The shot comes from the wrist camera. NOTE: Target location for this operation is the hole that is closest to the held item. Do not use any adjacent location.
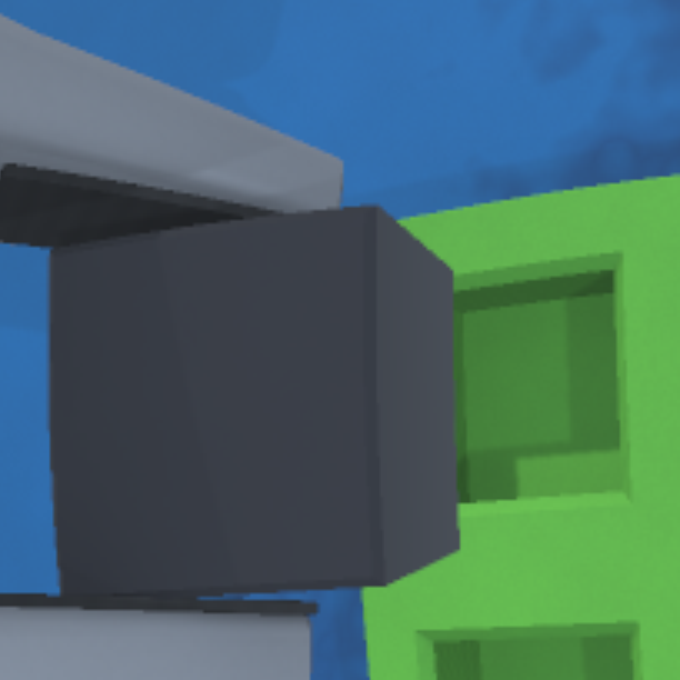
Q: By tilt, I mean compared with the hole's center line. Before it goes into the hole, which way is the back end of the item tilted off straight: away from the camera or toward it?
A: The back end is tilted 17° toward the camera.
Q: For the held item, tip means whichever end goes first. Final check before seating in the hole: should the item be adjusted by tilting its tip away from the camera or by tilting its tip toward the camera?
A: It should be adjusted by tilting its tip 17° toward the camera.
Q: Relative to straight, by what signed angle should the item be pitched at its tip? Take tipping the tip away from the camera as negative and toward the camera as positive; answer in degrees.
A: +17°
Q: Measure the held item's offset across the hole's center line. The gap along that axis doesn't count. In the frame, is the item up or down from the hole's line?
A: It's down from the line in the frame.
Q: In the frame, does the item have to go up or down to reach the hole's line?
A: It has to go up in the frame.
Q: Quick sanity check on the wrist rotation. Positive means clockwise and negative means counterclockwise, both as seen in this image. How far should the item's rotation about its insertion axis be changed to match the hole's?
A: -2°
